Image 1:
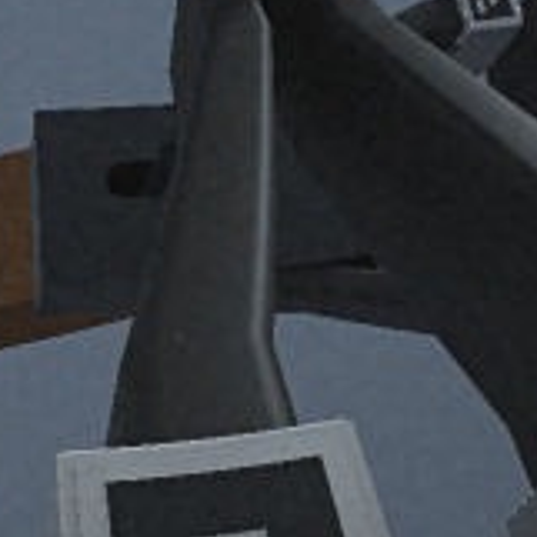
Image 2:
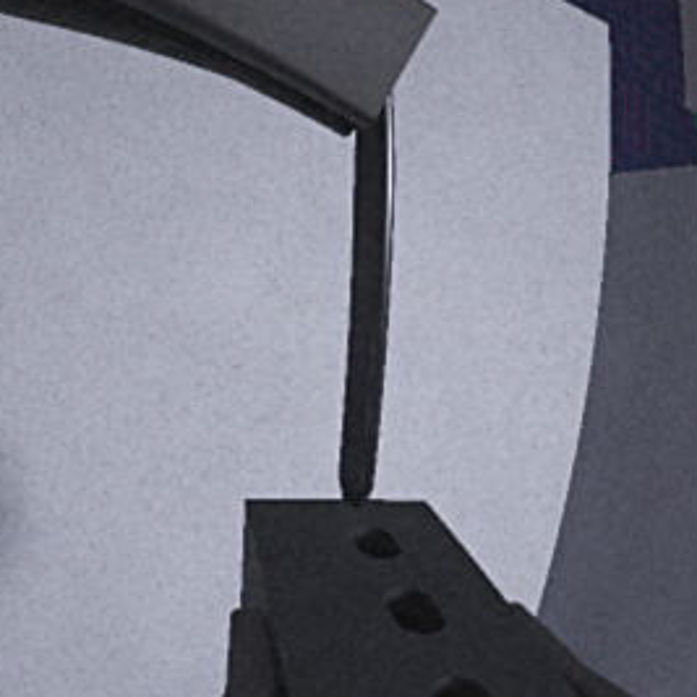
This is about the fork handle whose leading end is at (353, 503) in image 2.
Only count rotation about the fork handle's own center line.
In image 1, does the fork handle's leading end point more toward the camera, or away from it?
Away
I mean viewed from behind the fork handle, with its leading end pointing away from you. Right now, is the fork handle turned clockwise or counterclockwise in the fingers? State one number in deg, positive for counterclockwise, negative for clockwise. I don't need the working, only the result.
24
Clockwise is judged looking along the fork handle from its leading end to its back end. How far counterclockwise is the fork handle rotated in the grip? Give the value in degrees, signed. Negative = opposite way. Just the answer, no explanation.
-24
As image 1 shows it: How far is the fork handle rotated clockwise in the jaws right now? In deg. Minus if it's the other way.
-24
